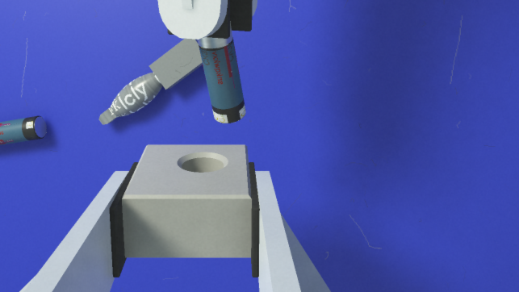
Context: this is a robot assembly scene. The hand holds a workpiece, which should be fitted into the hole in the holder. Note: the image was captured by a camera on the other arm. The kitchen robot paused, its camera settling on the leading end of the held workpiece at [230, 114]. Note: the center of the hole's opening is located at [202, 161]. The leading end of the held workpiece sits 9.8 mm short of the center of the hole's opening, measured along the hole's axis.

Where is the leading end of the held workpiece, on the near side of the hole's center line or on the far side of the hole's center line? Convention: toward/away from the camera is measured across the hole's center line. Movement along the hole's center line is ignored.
Far side
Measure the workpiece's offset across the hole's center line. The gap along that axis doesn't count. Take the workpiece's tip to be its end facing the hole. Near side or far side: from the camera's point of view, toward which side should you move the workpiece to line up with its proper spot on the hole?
Near side
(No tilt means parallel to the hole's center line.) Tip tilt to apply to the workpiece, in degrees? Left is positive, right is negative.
+10°
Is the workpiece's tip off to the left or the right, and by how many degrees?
The right, 10°
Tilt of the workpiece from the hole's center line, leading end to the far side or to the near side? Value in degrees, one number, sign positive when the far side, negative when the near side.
17
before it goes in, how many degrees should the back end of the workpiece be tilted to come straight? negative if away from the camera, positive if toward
-17°
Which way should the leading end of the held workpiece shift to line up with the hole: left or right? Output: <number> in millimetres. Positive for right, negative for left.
-8.6
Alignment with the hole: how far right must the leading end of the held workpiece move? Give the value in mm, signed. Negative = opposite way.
-8.6
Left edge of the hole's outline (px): [181, 162]
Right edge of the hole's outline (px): [224, 161]
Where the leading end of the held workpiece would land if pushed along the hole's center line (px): [230, 143]
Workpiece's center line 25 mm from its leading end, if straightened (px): [230, 38]
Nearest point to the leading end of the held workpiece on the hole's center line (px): [202, 130]
